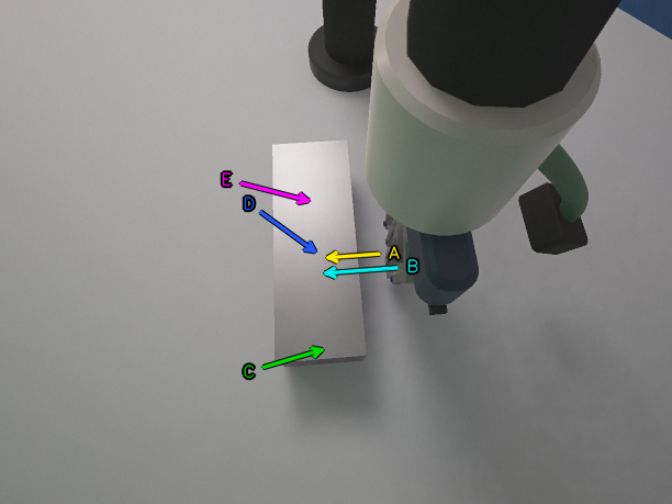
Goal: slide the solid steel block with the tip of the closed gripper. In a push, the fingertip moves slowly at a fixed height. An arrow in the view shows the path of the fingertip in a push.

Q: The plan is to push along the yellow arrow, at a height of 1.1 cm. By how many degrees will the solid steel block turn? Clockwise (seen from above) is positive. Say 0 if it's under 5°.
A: 0
